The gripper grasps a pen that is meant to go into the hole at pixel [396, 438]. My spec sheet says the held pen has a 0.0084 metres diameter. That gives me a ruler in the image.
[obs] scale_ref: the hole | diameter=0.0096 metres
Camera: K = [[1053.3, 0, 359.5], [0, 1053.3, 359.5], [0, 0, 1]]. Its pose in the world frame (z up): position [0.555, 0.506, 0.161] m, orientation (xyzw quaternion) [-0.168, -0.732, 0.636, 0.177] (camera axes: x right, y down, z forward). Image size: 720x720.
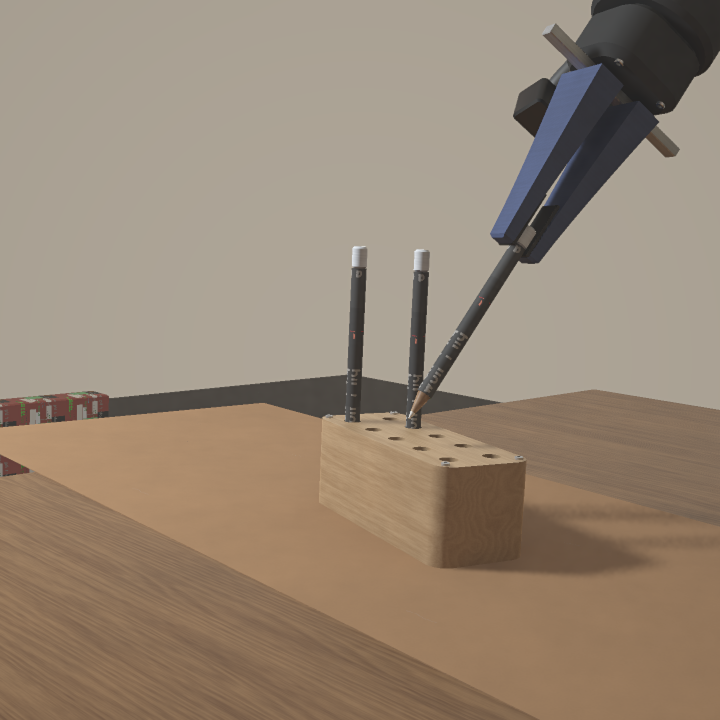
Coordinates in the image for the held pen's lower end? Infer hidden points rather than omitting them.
(409, 418)
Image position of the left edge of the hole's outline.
(387, 438)
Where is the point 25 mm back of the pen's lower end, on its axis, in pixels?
(434, 377)
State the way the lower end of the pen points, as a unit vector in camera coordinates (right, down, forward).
[-0.54, 0.83, -0.15]
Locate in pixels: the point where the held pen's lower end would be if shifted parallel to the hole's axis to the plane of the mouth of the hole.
(407, 444)
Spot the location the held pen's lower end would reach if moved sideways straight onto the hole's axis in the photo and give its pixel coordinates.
(398, 412)
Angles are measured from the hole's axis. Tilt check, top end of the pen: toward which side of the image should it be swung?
Left
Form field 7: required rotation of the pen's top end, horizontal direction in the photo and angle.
Left, 29°
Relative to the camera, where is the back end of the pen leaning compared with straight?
Away from the camera
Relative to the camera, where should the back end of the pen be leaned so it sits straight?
Toward the camera
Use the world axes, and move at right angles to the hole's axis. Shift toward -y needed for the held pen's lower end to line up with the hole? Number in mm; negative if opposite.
15.1
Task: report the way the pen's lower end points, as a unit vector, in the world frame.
[0.57, -0.01, -0.82]
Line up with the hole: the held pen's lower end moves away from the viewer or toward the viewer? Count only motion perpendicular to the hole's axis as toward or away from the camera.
Away
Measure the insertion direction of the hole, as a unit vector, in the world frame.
[0.00, 0.00, -1.00]
